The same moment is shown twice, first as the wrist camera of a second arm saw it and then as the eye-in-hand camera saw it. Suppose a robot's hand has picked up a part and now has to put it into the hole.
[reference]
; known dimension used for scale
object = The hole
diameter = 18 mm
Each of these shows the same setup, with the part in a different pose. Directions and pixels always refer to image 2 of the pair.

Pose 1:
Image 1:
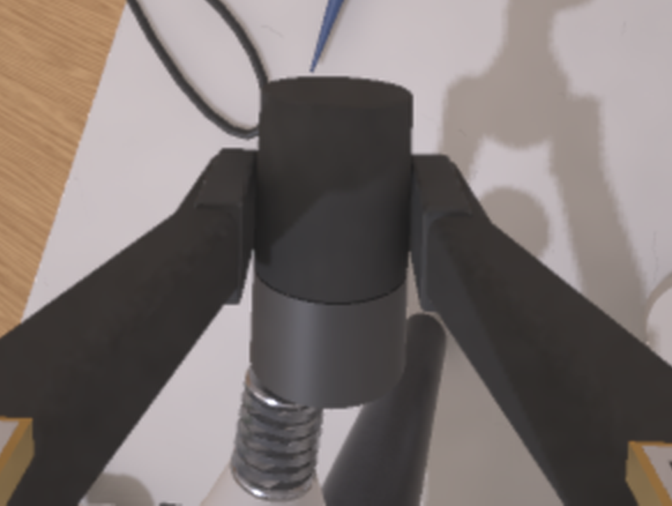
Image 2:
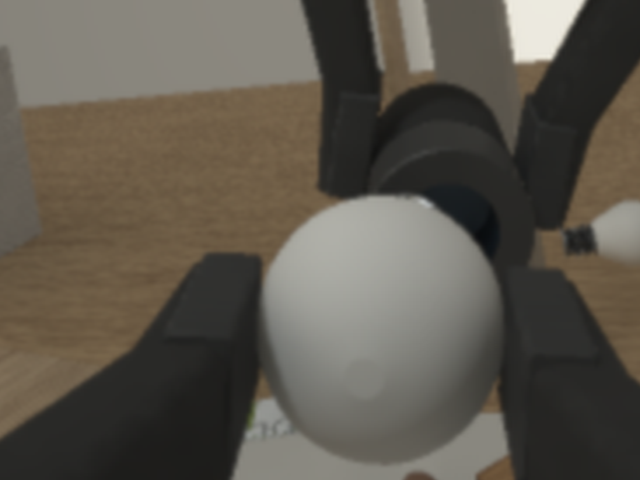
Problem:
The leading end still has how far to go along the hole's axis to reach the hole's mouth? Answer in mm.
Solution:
5 mm

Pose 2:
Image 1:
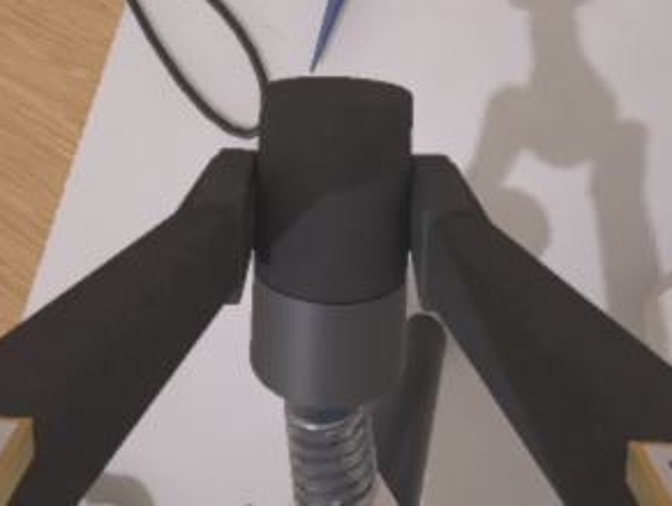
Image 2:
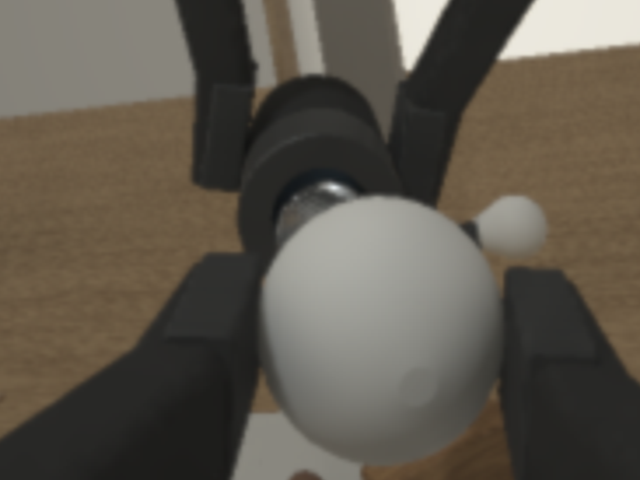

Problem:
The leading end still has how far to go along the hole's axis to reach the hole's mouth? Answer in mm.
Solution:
7 mm

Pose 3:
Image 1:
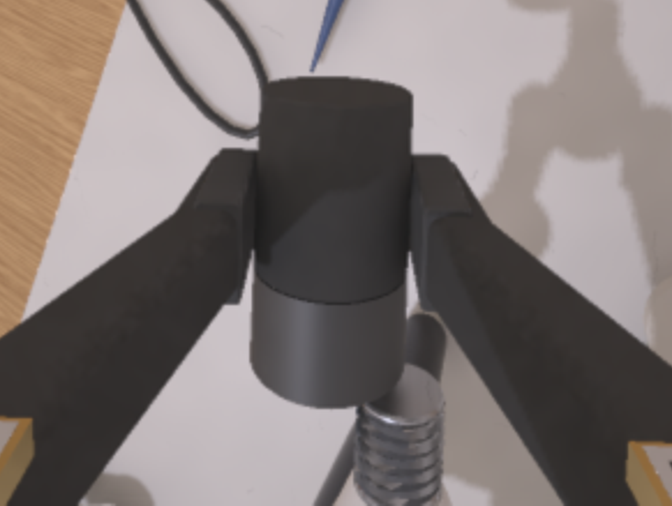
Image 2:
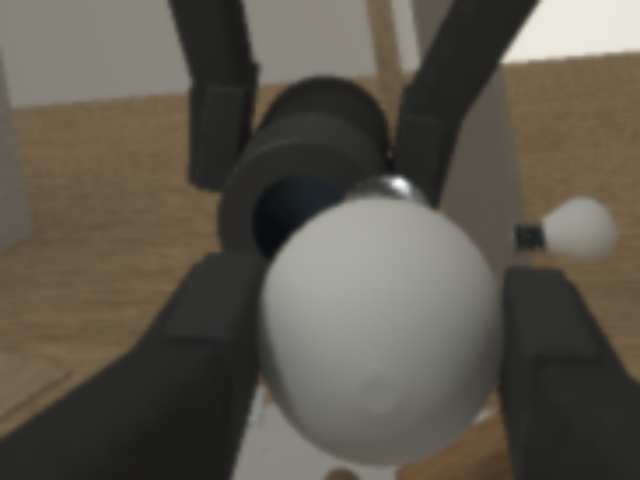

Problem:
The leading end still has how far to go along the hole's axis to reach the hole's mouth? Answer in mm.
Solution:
3 mm

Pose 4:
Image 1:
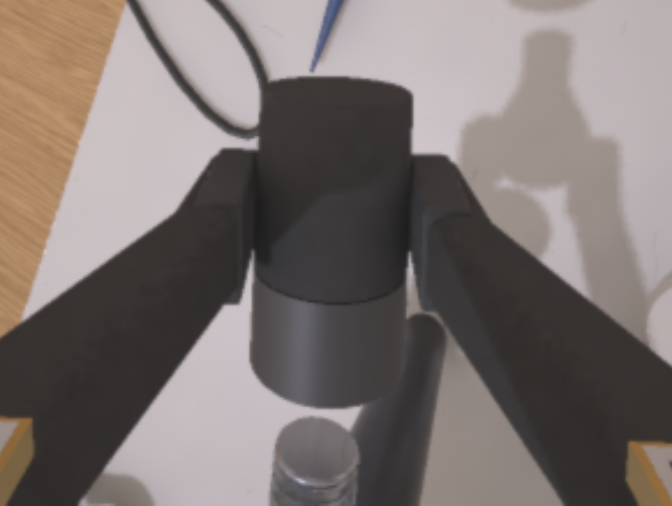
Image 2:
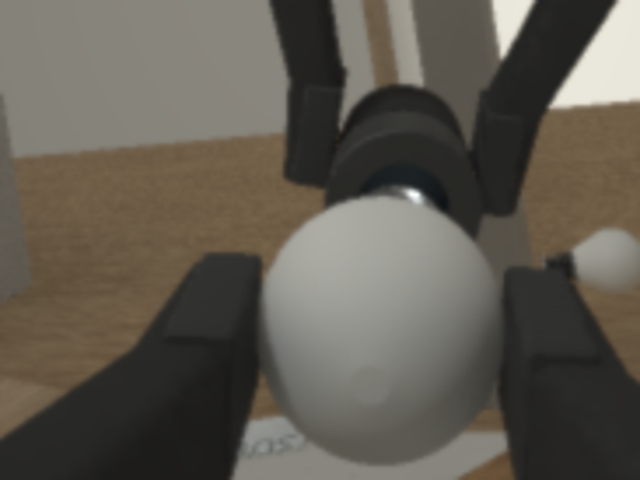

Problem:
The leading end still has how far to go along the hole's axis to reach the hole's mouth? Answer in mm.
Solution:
17 mm

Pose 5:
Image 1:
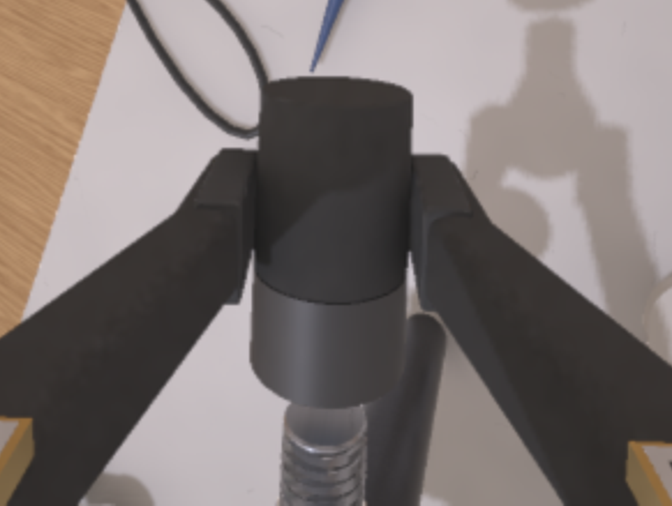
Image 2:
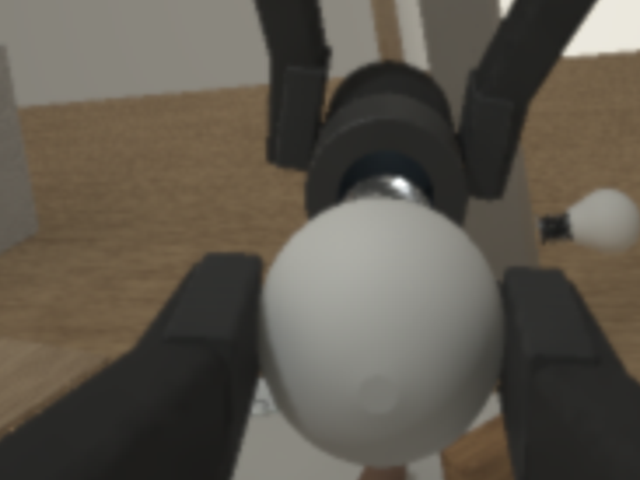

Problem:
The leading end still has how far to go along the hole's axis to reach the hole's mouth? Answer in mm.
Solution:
12 mm
